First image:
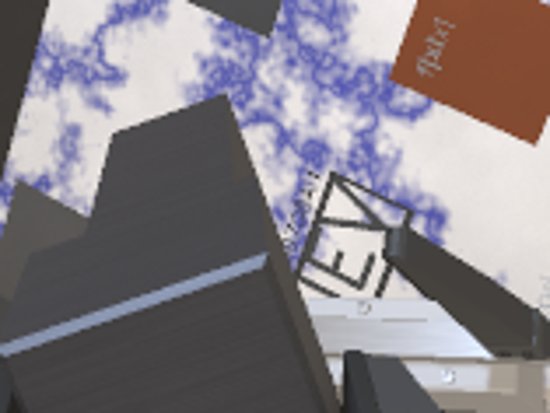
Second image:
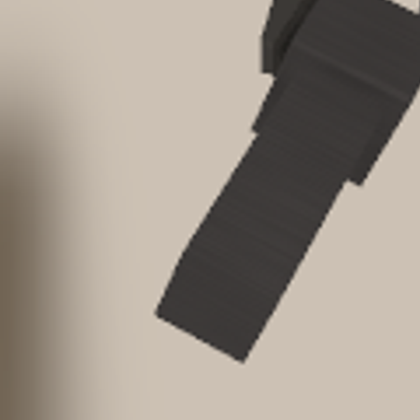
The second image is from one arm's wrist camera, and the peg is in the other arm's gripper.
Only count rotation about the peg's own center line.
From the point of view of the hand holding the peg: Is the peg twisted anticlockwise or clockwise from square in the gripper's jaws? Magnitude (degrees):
Anticlockwise, 22°
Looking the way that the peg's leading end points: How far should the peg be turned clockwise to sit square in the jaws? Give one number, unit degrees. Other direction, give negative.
22
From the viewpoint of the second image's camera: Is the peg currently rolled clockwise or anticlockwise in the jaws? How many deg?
Clockwise, 22°
